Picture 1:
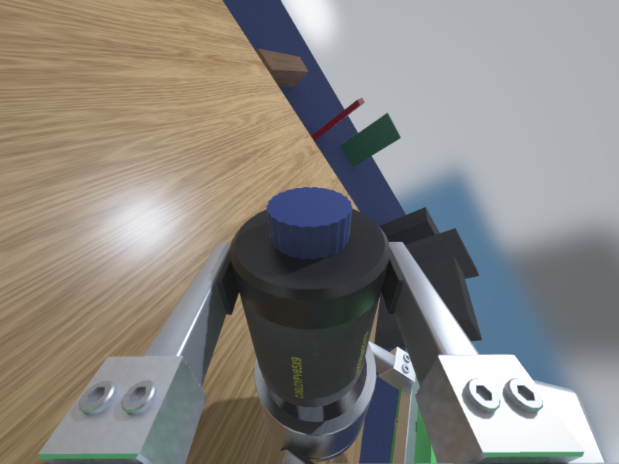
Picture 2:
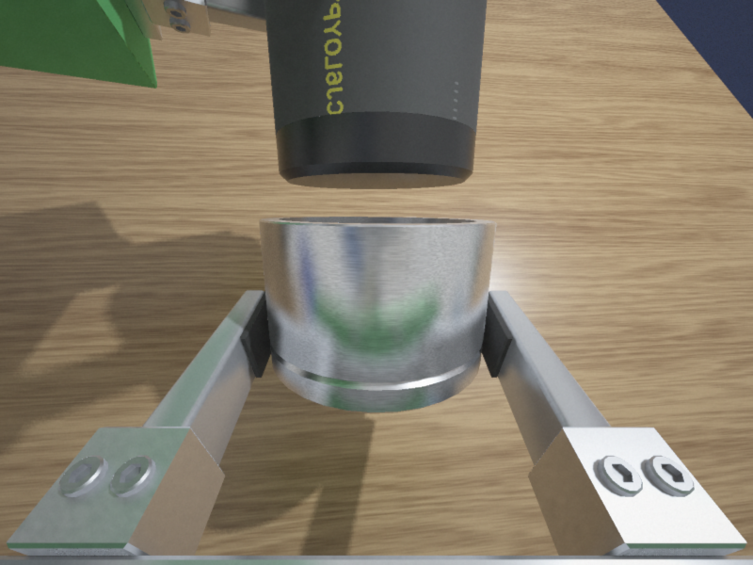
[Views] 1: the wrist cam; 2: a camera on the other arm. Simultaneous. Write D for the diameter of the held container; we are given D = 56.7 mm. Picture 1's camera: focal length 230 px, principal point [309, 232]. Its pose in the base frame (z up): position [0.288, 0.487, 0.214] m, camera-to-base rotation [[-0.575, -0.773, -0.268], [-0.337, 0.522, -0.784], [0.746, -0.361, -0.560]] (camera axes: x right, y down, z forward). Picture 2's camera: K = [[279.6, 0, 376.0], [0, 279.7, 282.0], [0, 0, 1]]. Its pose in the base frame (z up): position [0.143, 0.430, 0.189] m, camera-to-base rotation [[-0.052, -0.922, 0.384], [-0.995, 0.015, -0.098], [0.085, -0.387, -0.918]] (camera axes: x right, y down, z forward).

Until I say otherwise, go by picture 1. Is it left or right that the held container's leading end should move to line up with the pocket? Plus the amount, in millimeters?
Right, 2 mm

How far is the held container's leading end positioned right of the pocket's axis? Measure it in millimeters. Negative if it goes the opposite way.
-2

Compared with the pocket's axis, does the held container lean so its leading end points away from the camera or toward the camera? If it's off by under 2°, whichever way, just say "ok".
ok

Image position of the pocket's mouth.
[314, 358]

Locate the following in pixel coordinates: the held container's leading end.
[310, 347]

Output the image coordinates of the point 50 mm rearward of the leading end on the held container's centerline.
[310, 283]

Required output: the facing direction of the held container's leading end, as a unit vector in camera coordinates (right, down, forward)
[0.01, 0.83, 0.56]

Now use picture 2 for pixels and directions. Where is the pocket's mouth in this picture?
[377, 219]

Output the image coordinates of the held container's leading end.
[376, 183]

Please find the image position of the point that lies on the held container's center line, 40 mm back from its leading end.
[375, 28]

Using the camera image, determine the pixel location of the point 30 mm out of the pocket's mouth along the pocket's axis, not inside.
[378, 111]

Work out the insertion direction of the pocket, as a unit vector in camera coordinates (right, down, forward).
[-0.01, 0.97, 0.25]

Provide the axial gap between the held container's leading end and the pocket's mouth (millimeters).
11 mm

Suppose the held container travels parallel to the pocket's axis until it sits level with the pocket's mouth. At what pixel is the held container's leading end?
[375, 218]

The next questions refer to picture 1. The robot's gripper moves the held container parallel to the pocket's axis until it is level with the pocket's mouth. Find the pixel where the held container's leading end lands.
[310, 357]

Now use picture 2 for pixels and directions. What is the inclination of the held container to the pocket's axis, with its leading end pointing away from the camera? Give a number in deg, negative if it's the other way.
0.2

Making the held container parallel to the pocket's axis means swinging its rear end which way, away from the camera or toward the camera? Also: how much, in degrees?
Away, 0.2°
